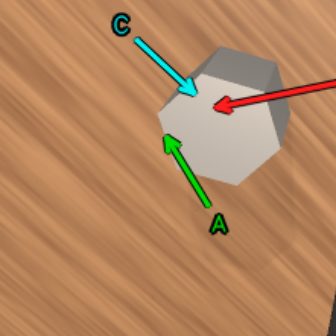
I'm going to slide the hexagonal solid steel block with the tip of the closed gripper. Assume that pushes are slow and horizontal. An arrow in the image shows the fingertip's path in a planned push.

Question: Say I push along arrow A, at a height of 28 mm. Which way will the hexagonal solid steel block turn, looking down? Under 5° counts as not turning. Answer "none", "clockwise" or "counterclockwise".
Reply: clockwise
